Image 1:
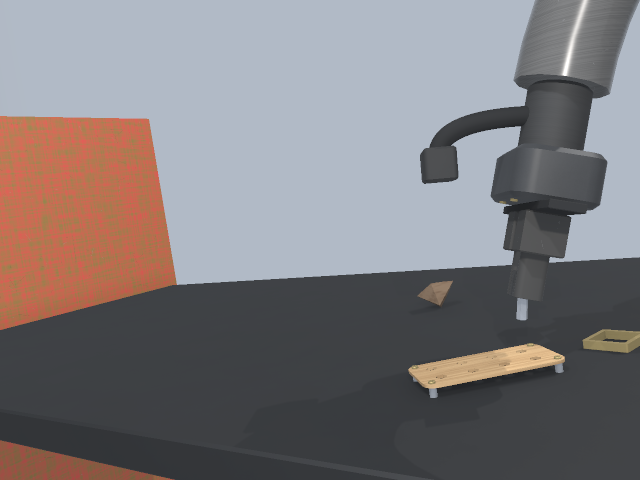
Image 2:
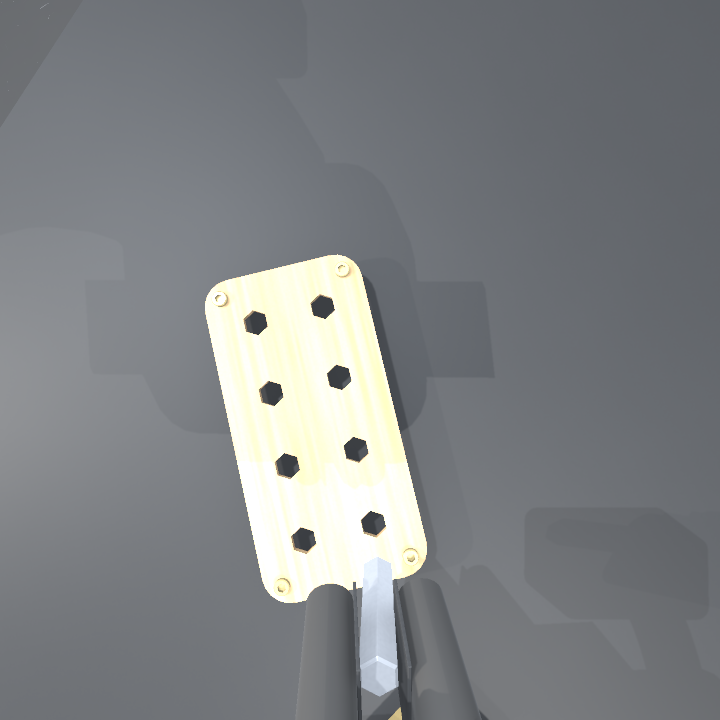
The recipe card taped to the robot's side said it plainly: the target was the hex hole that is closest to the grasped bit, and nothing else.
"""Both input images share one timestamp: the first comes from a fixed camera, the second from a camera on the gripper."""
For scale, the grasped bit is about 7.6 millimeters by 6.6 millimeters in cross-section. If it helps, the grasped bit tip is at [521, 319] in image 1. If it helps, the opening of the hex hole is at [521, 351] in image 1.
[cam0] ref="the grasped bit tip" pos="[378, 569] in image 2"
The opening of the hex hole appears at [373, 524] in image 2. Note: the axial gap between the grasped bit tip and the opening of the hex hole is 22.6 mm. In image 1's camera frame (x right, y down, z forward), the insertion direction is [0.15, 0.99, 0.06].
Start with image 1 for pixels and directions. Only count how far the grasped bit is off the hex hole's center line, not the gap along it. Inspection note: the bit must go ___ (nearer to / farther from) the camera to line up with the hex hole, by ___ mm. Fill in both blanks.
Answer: Nearer to, 2 mm
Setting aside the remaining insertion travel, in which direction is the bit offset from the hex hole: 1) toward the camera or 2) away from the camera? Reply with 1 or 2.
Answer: 2
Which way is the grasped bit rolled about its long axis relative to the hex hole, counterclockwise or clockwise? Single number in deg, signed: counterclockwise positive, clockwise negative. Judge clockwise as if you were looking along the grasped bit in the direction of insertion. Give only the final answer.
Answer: -11
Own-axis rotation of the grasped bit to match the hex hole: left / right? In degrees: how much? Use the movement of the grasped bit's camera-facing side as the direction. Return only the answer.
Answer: right, 11 deg
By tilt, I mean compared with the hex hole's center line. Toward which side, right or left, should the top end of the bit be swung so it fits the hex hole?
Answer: left
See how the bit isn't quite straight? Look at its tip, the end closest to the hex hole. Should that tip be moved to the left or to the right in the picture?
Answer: Right
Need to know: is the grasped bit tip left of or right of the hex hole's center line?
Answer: right
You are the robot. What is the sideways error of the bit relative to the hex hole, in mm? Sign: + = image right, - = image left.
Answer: +3 mm
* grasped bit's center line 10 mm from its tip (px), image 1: [522, 305]
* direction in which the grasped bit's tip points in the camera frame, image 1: [-0.01, 1.00, 0.09]
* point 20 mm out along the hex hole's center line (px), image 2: [373, 550]
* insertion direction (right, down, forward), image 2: [0.03, 0.07, 1.00]
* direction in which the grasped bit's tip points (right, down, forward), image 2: [0.04, -0.10, 0.99]
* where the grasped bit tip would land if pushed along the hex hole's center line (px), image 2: [376, 536]
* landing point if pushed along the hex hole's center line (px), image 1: [525, 350]
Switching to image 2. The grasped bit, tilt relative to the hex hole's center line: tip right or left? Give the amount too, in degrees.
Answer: right, 1 deg
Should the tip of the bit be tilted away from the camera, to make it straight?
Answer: Yes
